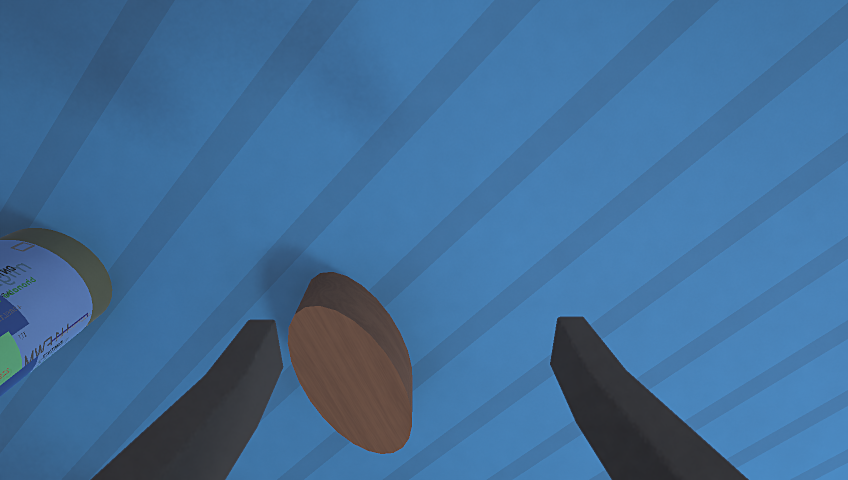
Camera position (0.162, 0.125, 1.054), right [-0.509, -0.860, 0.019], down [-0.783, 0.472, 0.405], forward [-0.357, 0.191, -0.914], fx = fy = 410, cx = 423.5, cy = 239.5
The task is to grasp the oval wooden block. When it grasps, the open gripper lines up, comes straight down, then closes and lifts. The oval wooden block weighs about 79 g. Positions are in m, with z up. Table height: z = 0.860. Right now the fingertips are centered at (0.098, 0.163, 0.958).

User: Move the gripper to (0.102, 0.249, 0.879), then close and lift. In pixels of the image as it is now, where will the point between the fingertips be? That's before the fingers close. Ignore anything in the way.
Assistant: (265, 308)

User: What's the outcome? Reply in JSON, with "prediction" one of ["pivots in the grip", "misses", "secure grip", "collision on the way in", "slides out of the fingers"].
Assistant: {"prediction": "collision on the way in"}

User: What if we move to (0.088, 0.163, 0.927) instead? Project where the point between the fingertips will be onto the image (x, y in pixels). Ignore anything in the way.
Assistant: (430, 307)

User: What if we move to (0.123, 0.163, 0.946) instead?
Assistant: (372, 257)

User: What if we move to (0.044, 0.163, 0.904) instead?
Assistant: (477, 349)

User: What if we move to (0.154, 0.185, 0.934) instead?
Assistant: (259, 194)
